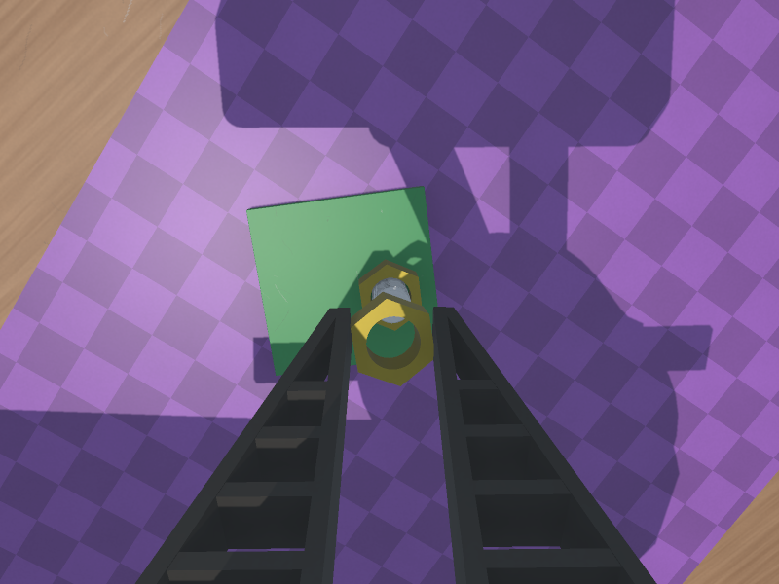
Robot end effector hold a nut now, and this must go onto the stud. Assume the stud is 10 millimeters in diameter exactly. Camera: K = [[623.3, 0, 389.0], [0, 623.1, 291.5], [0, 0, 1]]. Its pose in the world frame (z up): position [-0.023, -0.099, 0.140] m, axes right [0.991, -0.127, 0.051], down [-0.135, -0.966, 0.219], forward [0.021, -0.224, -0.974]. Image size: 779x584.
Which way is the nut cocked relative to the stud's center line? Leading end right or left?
left
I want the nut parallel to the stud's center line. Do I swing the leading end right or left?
right
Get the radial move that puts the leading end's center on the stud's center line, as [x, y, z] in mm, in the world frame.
[2.1, -0.6, 0.0]
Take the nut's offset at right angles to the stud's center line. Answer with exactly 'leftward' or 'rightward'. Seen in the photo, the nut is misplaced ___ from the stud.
leftward
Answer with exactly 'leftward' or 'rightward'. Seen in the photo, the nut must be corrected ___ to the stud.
rightward
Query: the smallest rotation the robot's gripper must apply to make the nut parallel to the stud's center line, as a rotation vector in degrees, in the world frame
[2, -3, 0]
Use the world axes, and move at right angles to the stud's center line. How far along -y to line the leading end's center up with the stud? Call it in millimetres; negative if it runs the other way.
0.6
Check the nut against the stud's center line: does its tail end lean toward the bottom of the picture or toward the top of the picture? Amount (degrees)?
up, 3°
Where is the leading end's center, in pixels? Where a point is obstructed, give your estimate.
[389, 333]
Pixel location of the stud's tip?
[392, 305]
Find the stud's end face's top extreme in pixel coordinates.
[392, 287]
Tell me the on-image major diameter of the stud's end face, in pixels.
37 px
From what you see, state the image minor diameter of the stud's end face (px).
36 px
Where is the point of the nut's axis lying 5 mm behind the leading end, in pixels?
[391, 338]
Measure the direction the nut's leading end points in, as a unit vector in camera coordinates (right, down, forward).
[-0.10, -0.17, 0.98]
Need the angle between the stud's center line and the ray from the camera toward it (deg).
14°
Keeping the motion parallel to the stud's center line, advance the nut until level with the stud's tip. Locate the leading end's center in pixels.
[384, 304]
